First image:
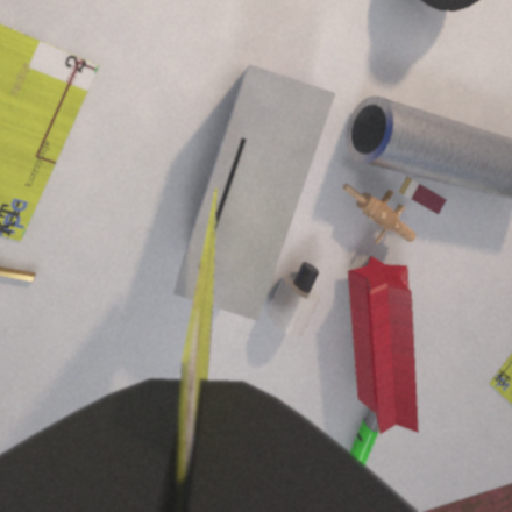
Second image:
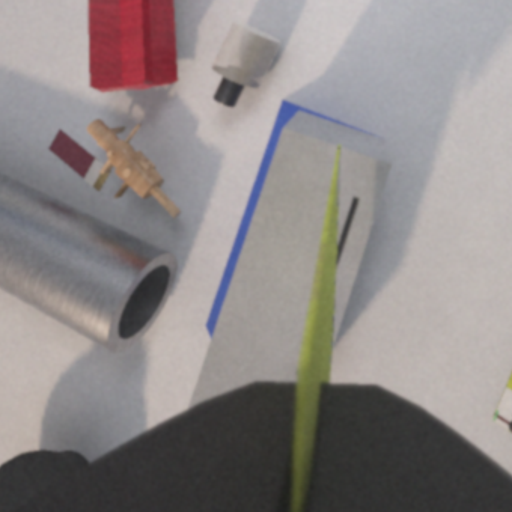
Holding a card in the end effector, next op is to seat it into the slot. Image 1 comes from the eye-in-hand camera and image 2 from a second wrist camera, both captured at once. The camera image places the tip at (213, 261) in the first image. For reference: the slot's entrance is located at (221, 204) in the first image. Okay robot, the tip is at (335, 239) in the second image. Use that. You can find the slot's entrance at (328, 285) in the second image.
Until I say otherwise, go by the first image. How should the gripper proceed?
Tilt the card's rear end 2° away from the camera, pivoting on its tip. Turn it 16° clockwise, as seen from its rear end. Move the card 1 mm right and 18 mm toward the camera. Then slide it straight in.
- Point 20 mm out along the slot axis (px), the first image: (220, 224)
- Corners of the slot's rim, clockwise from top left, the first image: (241, 138), (246, 140), (202, 269), (197, 267)
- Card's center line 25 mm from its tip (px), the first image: (209, 299)
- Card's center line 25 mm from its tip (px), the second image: (330, 290)
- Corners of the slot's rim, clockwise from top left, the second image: (353, 197), (359, 199), (302, 375), (295, 373)
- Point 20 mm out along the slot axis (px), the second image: (323, 325)
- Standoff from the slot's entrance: 10 mm
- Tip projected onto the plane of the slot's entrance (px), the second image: (337, 225)
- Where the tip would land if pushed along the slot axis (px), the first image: (214, 248)
